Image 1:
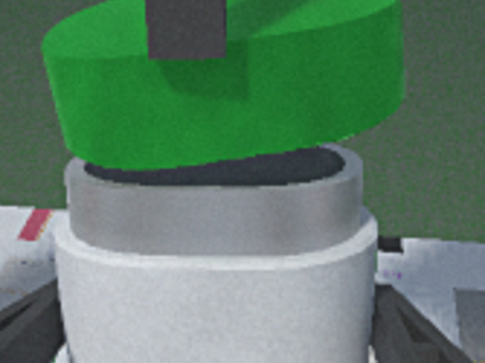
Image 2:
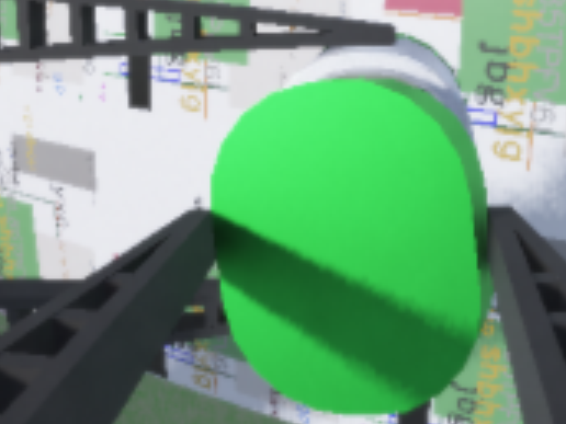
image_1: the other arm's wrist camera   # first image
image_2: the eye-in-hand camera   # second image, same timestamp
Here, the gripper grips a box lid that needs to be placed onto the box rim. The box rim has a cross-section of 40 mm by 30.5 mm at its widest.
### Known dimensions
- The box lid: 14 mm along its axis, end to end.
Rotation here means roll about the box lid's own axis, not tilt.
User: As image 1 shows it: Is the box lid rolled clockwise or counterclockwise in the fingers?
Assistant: counterclockwise
